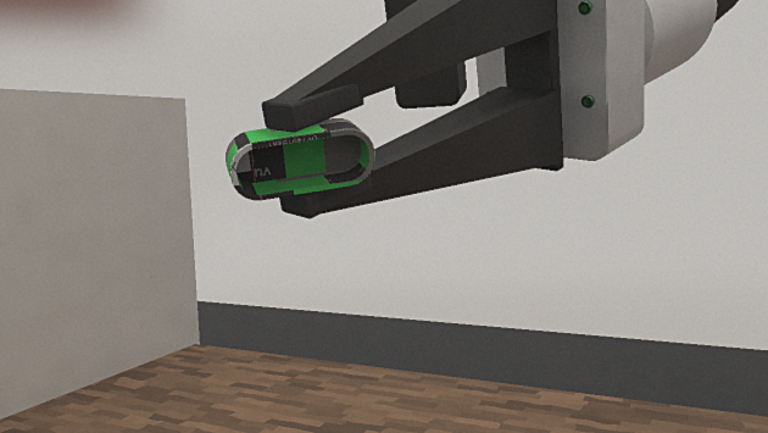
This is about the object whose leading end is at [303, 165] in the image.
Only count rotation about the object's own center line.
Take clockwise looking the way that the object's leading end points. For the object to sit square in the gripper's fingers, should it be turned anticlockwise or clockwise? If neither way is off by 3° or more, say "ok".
Clockwise
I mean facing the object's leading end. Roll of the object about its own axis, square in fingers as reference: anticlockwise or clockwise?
Clockwise
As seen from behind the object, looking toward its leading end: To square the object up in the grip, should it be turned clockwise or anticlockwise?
Clockwise
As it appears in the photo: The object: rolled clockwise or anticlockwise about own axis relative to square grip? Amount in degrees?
Clockwise, 4°
